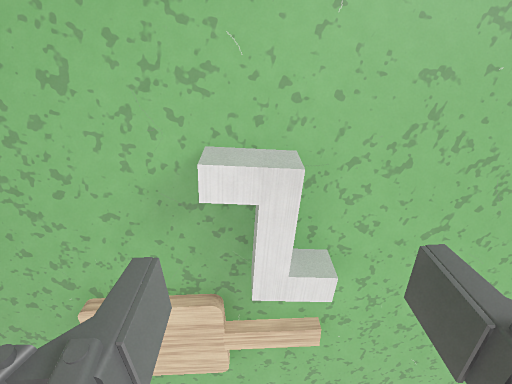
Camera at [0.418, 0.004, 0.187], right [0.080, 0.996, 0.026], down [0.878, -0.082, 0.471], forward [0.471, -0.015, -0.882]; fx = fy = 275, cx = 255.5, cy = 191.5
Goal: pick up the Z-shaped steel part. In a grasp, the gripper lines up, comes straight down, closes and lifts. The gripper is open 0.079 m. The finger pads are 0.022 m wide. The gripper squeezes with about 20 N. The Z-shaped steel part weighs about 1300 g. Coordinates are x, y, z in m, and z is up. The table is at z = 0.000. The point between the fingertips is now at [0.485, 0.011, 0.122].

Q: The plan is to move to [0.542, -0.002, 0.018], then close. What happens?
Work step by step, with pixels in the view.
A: Open fingertips: [204, 234] and [308, 229]
Their height above the table: 0.018 m
Way in: clear.
The fingers overlap it by 0.015 m from their tips.
Width at the pads: 0.026 m
Once gripped, the pads press on it head-on.
Weight: about 1300 g
Center of mass: [273, 229], 0.000 m horizontally from the middle of where it's gripped
The pads can hold that.
Answer: It's held firmly, and lifts cleanly.
